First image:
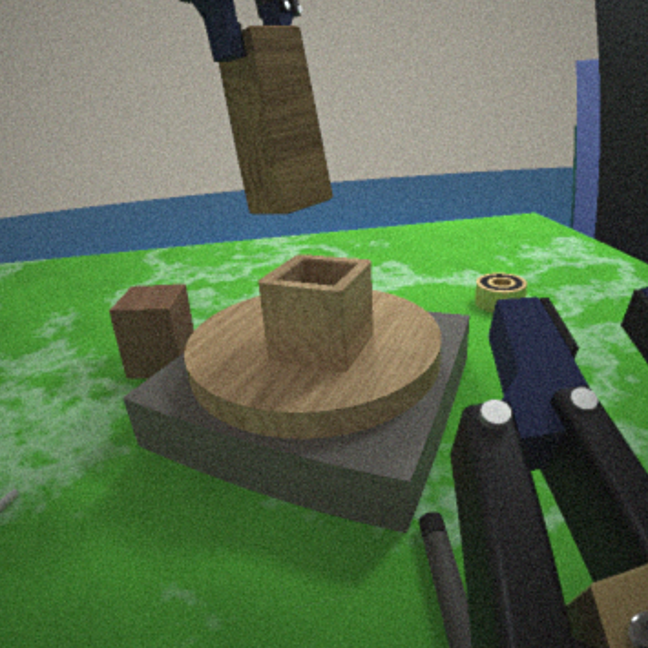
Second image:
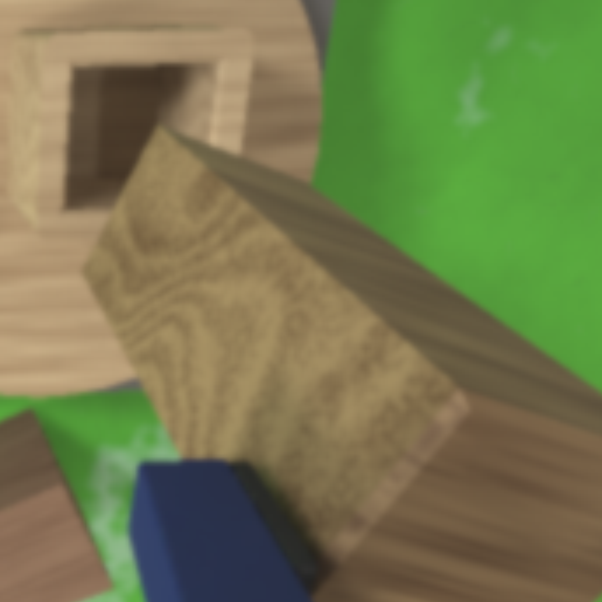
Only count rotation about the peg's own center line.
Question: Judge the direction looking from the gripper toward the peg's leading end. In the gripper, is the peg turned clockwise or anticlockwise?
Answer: clockwise
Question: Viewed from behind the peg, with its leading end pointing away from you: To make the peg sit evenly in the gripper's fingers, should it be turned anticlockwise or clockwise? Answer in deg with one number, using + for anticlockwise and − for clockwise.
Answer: +21.2
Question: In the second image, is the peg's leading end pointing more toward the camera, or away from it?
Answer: away
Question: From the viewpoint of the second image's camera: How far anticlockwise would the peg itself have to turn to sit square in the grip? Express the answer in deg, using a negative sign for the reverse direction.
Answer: +21.2
